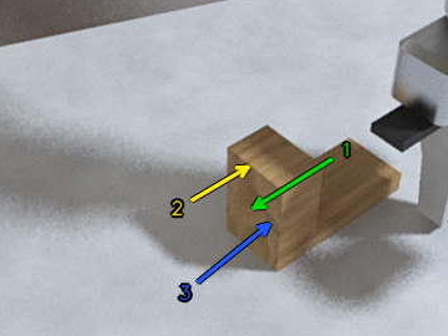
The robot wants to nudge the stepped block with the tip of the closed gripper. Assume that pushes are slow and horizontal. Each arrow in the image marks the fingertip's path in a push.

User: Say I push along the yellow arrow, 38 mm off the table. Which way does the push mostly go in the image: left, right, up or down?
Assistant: right

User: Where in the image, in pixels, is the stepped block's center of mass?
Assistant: [294, 195]

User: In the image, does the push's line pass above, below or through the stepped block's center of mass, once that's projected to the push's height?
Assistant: Above it

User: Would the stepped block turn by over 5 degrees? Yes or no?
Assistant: Yes
